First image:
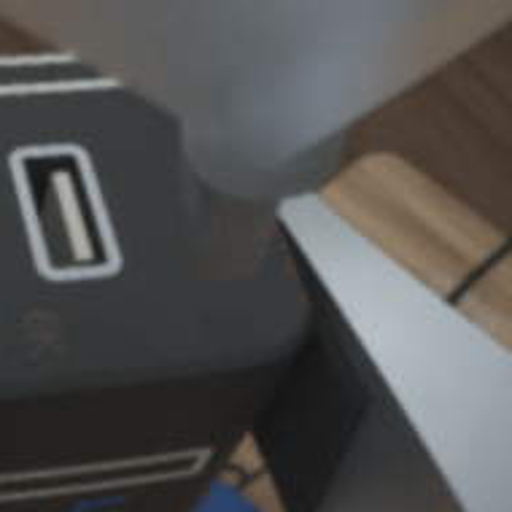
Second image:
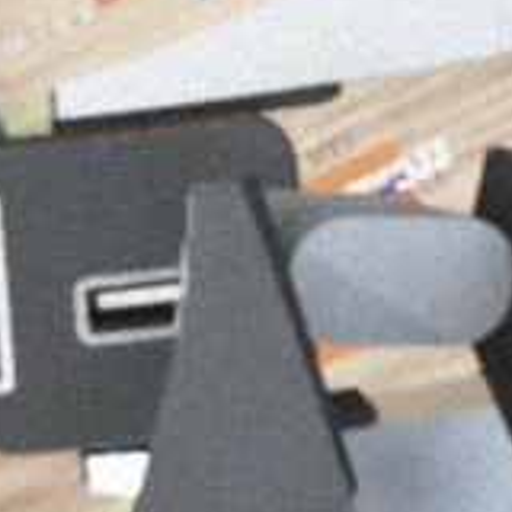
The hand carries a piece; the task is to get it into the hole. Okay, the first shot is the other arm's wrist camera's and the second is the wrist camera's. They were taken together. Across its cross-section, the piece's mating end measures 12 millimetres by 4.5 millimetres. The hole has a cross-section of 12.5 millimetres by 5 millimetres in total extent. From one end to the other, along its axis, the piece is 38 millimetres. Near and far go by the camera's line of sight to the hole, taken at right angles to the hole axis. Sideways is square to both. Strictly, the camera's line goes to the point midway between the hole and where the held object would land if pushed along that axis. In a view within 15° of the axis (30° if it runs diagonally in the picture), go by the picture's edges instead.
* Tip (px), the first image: [215, 214]
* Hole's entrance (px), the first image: [64, 209]
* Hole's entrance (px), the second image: [147, 304]
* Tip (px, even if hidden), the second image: [280, 232]
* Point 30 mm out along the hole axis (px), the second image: [197, 328]
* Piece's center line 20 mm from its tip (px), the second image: [337, 256]
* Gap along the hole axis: 12 mm
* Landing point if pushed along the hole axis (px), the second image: [254, 230]
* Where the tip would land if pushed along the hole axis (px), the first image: [171, 312]
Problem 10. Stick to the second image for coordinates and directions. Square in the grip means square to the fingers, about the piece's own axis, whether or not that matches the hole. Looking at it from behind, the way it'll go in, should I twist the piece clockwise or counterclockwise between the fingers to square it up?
counterclockwise
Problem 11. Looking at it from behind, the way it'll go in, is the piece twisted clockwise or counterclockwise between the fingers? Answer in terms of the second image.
clockwise
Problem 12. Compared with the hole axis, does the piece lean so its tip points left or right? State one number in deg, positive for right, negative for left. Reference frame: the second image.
-0.9
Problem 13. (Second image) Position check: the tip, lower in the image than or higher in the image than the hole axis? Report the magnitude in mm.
7 mm higher
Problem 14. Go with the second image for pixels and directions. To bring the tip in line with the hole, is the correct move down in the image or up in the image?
Down
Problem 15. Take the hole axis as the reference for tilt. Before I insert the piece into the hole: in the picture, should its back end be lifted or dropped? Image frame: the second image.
Lifted
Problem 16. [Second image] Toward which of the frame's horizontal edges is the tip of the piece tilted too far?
Toward the top edge
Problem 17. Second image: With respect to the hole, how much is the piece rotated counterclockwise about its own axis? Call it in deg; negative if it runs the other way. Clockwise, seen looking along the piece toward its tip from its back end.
-10.8
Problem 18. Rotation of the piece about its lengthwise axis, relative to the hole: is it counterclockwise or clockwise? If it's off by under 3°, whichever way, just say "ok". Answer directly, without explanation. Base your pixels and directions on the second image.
Clockwise
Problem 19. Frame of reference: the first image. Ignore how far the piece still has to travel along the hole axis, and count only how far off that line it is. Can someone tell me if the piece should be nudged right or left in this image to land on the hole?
It should be nudged left.
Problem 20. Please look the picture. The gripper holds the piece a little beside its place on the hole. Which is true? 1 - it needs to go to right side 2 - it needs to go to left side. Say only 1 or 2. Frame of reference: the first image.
2
